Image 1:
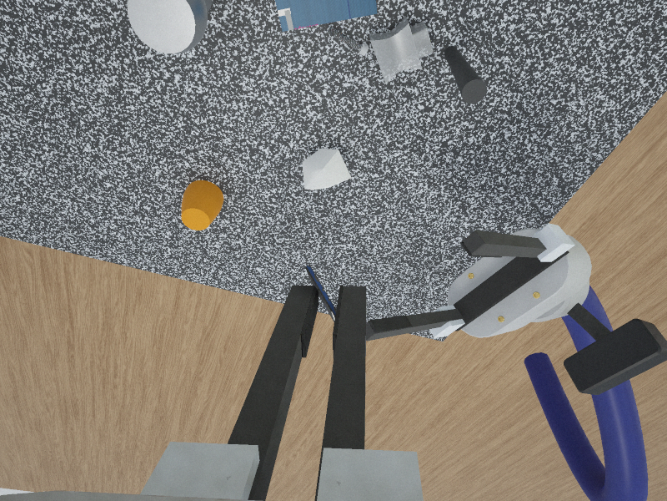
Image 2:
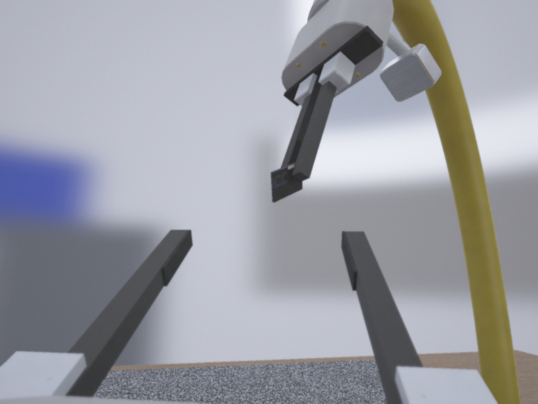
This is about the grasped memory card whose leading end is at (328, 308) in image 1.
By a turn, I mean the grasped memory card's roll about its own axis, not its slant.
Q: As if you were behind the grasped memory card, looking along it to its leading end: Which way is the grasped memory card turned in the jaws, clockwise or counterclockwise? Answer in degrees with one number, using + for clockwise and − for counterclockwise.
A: -32

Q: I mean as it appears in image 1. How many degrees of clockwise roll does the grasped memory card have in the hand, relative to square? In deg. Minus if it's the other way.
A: -32
